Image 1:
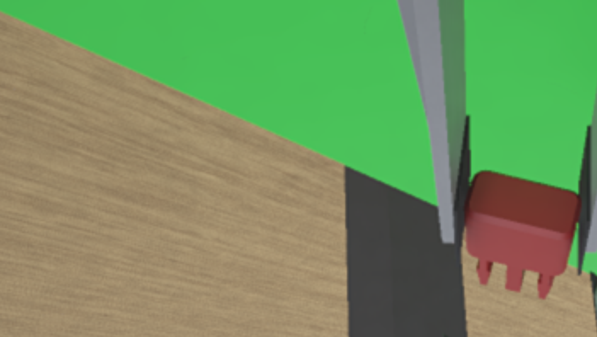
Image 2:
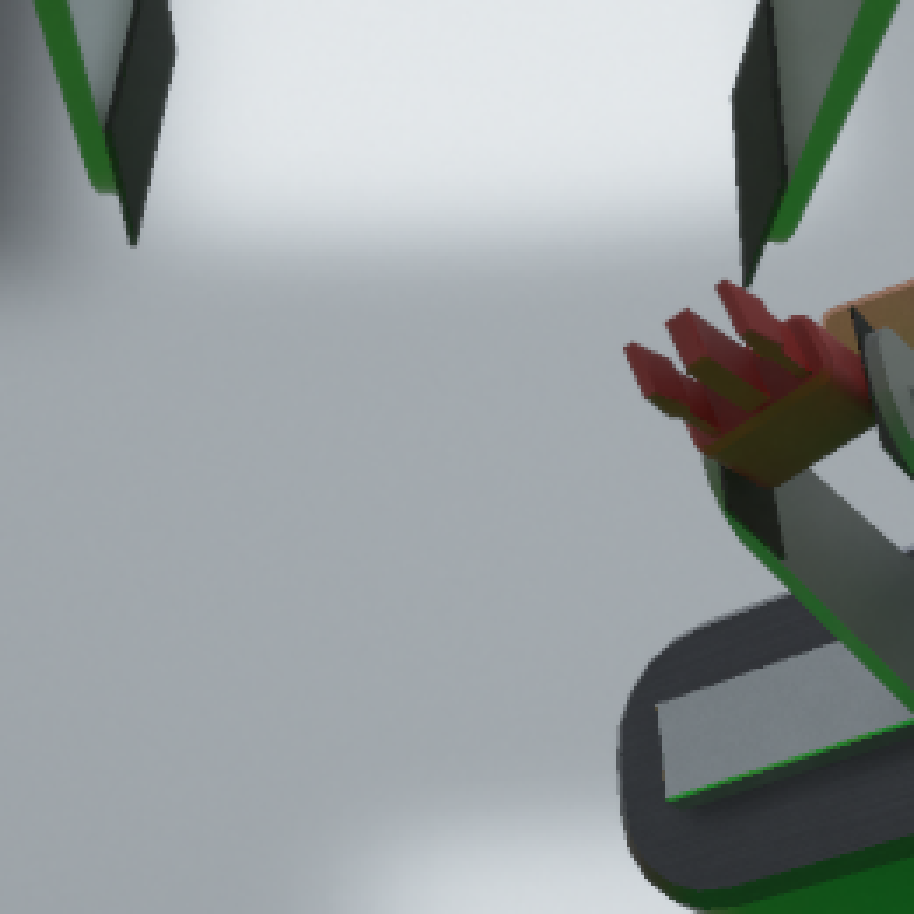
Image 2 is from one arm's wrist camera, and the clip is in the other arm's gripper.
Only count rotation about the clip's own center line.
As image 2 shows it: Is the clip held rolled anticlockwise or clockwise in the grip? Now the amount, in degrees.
10° anticlockwise
